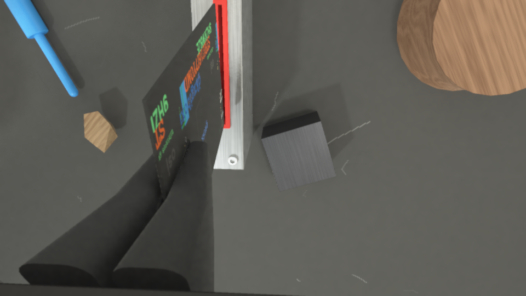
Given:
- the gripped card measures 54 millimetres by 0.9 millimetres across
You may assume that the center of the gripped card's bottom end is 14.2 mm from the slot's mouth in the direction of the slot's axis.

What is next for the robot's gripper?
Swing the gripped card's tail end 13° up in the image, pivoting on its tip. Shift the gripped card 1.3 mm left and 0.8 mm down in the image. Then push it straight in.
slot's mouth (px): (221,68)
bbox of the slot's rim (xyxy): [217, 5, 225, 123]
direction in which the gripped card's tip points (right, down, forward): [0.02, -0.55, 0.83]
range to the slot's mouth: 16.8 cm
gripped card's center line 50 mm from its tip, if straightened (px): (190,92)
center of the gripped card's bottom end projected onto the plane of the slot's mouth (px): (224,66)
